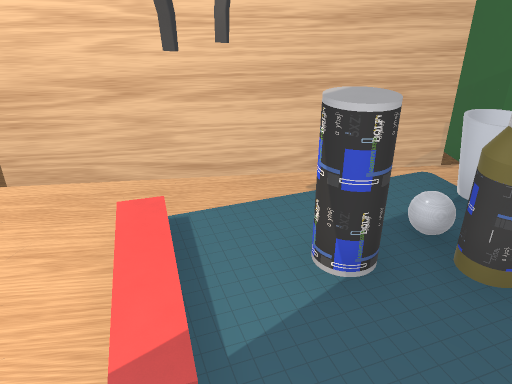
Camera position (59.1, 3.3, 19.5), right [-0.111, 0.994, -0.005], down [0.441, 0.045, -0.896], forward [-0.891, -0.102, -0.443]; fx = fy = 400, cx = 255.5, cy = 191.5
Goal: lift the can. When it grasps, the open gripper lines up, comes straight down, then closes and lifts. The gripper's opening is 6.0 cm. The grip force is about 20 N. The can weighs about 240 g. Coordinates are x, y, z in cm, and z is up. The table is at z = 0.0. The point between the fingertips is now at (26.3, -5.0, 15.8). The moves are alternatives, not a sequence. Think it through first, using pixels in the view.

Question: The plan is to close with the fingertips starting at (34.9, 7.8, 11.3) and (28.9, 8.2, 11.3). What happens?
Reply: Open fingertips: (372, 141) and (366, 115)
Their height above the table: 11.3 cm
Way in: a finger hits the can at (360, 86).
Answer: A finger hits the can on the way in.

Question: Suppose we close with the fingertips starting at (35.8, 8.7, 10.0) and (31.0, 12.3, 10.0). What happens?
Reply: Open fingertips: (386, 167) and (427, 143)
Their height above the table: 10.0 cm
Way in: clear.
Between the pads: nothing. They close 0.5 cm to the side of it.
Answer: The fingers miss it, and close on air.

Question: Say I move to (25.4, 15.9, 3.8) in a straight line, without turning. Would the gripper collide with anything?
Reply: Path of the gripper's tip: (198, 46) to (439, 189)
Height above the table: 15.8 cm to 3.8 cm
After 13.0 cm, a finger hits the can at (329, 88).
Answer: Yes

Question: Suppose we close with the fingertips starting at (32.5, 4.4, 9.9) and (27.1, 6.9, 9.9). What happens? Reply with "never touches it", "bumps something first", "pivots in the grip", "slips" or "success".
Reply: Open fingertips: (314, 148) and (344, 126)
Their height above the table: 9.9 cm
Way in: clear.
The fingers overlap it by 3.5 cm from their tips.
They meet a corner or a slope.
That's too steep for friction to hold.
Answer: slips

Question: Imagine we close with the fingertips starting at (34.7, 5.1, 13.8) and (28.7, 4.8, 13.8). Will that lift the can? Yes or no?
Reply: Open fingertips: (330, 99) and (321, 80)
Their height above the table: 13.8 cm
Way in: clear.
Between the pads: nothing. They close 0.4 cm short of it.
Answer: No

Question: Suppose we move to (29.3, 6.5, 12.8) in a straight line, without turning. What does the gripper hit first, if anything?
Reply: Path of the gripper's tip: (198, 46) to (345, 96)
Height above the table: 15.8 cm to 12.8 cm
After 11.5 cm, a finger hits the can at (326, 102).
Answer: The can

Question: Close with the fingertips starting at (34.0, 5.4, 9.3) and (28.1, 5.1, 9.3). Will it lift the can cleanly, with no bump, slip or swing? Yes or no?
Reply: Open fingertips: (330, 165) and (322, 136)
Their height above the table: 9.3 cm
Way in: clear.
The fingers overlap it by 4.1 cm from their tips.
They meet a corner or a slope.
That's too steep for friction to hold.
Answer: No

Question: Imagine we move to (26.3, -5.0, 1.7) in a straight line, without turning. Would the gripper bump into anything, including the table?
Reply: Path of the gripper's tip: (198, 46) to (208, 204)
Height above the table: 15.8 cm to 1.7 cm
Nothing is in the way.
Answer: No.
